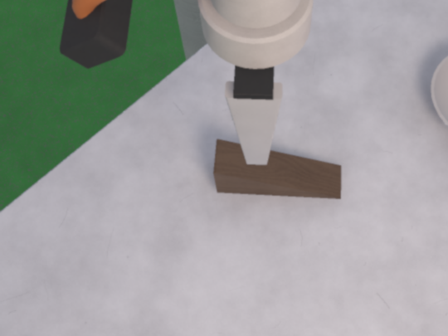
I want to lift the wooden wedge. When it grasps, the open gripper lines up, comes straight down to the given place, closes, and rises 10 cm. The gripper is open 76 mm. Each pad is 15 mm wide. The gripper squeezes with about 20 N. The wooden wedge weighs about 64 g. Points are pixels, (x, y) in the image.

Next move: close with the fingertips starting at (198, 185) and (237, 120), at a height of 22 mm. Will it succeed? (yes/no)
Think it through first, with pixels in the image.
Way in: clear.
The fingers overlap it by 26 mm from their tips.
They meet a corner or a slope.
That's too steep for friction to hold.
Answer: no
